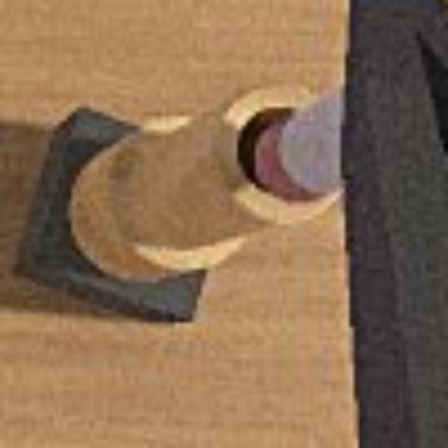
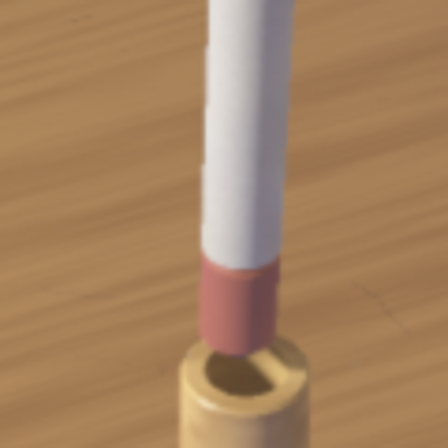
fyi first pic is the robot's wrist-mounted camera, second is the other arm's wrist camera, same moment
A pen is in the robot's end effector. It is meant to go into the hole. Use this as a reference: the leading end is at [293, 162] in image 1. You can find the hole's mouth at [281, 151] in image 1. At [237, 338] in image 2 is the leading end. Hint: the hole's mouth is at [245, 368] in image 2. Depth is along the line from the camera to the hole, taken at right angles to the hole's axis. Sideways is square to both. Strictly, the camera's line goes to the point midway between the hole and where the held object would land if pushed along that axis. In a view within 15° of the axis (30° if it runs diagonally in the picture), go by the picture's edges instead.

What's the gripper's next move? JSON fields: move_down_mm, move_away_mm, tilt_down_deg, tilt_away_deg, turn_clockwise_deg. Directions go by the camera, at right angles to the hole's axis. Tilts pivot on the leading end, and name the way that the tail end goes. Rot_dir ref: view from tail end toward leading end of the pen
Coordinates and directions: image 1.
{"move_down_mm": -1.3, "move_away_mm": 0.2, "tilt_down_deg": 1, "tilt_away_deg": 2, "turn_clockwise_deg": 0}
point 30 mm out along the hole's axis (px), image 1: [379, 110]
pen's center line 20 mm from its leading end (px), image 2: [244, 170]
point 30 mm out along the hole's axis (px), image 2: [246, 117]
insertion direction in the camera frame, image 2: [0.03, 0.71, 0.70]
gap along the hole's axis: 3 mm
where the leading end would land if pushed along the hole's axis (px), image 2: [237, 361]
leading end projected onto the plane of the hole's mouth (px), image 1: [285, 166]
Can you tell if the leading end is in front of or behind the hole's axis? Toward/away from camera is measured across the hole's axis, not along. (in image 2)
behind
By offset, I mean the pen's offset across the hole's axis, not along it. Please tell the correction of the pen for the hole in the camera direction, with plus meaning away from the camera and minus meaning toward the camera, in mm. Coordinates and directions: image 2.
-1 mm
